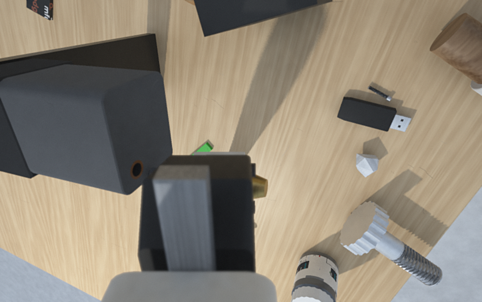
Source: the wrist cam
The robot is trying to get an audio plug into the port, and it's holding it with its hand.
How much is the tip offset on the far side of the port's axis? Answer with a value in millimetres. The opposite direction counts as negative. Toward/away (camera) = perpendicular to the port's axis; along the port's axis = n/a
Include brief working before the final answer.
Tip at (151, 173), port at (136, 169)
Gap along the axis ≈ 0.3 mm
Pushed straight in, it lands at (150, 173)
Its miss has a component of 14.0 px farther from the camera
Scale that way ≈ 1.23 px/mm
Offset = 14.0 / 1.23 = 11.4 mm
So: +11.4

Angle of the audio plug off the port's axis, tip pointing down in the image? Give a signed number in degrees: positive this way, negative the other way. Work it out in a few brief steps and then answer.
Tip at (151, 173)
50 mm back along its center line: (246, 185)
If it were straight, that would be at (244, 192)
The difference has a component of 7.0 px up in the image
At about 2.22 px/mm, that's 7.0 / 2.22 = 3.2 mm
Its tail end leans asin(3.2 / 50) = 4° that way, so its tip points down in the image
So: +4
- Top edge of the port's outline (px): (138, 162)
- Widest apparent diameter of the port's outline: 14 px
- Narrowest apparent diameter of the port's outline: 9 px
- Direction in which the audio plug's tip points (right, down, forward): [-0.96, -0.09, 0.28]
